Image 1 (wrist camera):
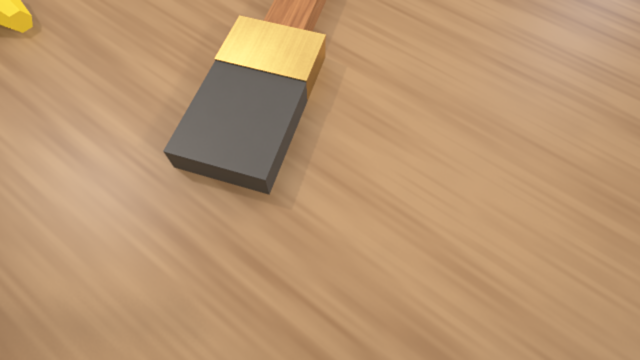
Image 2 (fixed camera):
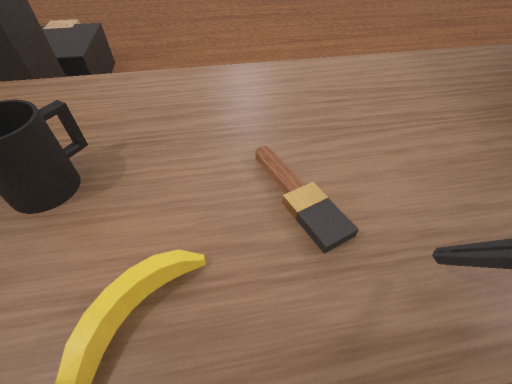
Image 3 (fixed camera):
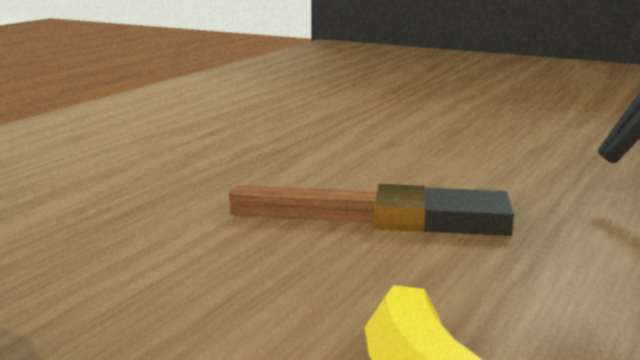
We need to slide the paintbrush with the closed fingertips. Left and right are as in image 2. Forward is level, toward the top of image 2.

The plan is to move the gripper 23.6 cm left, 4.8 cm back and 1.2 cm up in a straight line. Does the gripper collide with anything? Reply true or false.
false
